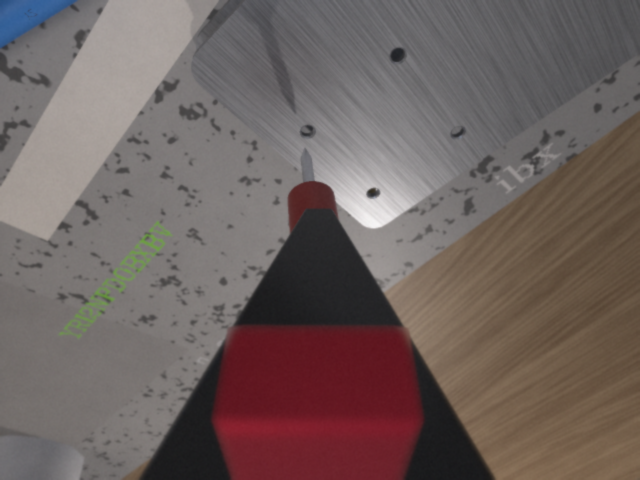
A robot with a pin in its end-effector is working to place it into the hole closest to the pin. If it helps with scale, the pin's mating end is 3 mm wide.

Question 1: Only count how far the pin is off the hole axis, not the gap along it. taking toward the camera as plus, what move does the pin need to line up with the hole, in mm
+1.7 mm
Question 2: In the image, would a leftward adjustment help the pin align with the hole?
No
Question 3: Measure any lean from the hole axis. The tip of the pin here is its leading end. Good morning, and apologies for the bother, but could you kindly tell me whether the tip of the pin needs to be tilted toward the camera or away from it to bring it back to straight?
Away
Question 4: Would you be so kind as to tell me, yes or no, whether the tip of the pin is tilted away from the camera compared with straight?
No
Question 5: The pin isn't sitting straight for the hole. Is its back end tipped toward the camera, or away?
Away
